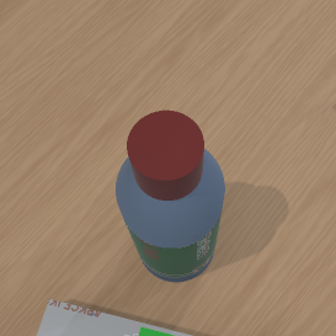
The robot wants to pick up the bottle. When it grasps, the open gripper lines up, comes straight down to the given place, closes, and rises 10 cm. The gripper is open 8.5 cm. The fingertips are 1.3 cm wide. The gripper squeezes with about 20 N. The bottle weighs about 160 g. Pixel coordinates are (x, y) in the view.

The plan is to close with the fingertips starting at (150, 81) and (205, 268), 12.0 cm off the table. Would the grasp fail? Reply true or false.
false
